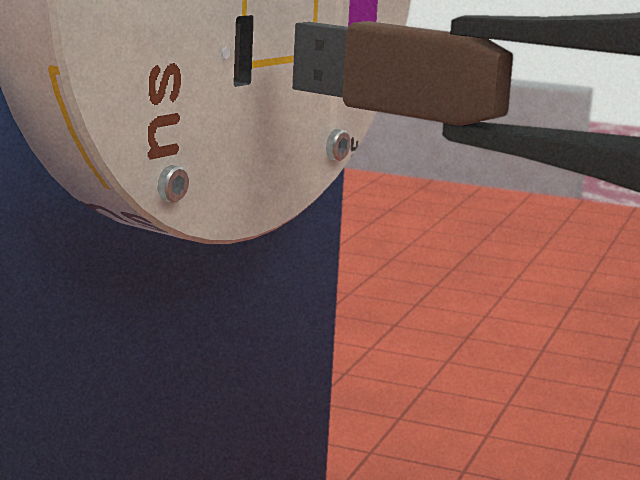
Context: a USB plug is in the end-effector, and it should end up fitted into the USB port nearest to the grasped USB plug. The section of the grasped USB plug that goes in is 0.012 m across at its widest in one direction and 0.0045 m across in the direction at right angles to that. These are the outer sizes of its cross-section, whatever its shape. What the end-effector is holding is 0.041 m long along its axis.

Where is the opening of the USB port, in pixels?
(243, 50)

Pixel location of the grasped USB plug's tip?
(300, 55)

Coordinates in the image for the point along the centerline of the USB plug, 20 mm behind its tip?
(393, 69)

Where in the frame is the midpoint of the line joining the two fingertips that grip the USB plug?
(449, 77)

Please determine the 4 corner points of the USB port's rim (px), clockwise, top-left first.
(235, 16), (253, 14), (251, 84), (233, 87)

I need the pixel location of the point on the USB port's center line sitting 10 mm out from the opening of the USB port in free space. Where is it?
(288, 57)

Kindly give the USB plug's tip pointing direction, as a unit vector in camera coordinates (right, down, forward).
[-0.82, -0.19, 0.54]

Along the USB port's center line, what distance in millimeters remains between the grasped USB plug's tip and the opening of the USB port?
9.1 mm

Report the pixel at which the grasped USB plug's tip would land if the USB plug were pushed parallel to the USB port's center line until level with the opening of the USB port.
(260, 49)

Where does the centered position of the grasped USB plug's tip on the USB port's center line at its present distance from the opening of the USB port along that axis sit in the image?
(283, 56)

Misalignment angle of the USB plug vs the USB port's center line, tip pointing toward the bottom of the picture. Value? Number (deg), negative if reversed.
0

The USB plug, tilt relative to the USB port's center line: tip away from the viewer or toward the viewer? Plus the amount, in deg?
0 degrees

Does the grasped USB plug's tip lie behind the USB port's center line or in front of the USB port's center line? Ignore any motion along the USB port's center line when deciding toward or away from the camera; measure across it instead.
Behind

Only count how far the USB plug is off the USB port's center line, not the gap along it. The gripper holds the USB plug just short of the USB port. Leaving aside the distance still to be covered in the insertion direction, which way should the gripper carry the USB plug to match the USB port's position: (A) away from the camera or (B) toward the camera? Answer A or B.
B

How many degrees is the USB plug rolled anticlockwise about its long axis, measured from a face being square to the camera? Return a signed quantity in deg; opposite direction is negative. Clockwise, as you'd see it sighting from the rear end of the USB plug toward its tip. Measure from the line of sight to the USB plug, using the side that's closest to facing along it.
9
